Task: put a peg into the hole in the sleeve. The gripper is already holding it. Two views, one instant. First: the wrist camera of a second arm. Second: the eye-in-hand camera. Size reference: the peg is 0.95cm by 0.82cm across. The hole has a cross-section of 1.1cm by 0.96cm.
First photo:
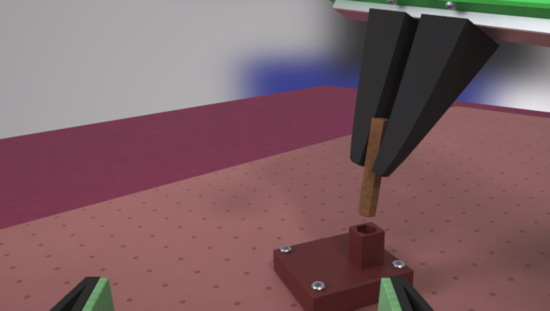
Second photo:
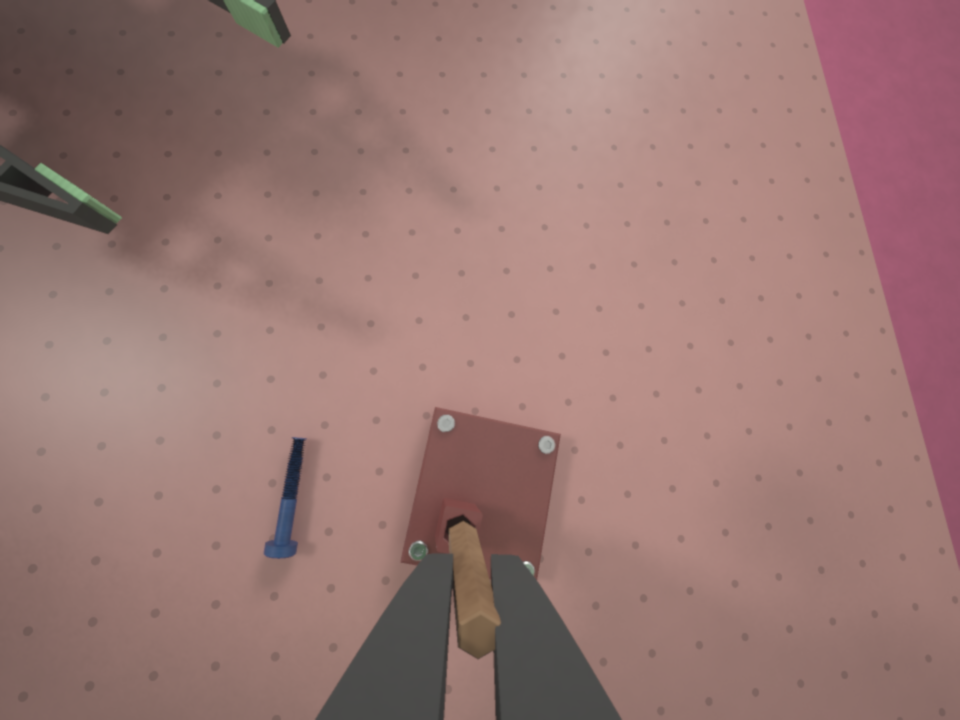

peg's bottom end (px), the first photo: [366, 214]
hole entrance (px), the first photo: [366, 229]
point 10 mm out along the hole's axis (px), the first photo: [367, 211]
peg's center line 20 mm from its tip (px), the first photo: [372, 177]
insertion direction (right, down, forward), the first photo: [0.04, 0.96, 0.29]
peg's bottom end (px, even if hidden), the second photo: [462, 536]
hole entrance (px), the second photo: [459, 531]
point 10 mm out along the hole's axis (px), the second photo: [462, 539]
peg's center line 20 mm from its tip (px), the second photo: [467, 565]
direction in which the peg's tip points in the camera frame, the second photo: [-0.10, 0.03, 0.99]
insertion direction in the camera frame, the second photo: [-0.11, 0.18, 0.98]
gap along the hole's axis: 8.4 mm
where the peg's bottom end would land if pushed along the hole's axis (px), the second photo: [460, 530]
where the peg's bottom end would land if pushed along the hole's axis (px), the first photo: [365, 229]

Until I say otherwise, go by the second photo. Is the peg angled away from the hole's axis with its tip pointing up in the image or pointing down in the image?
up

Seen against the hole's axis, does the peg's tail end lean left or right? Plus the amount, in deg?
1° left

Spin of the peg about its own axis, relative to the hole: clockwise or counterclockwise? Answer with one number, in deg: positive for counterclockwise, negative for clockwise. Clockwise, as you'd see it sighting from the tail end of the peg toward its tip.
10

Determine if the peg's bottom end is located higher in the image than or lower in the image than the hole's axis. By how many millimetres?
0.5 mm higher

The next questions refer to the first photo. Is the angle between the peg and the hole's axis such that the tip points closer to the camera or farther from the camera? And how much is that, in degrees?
6° closer

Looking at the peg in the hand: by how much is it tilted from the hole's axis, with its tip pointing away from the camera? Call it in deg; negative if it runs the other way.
-6
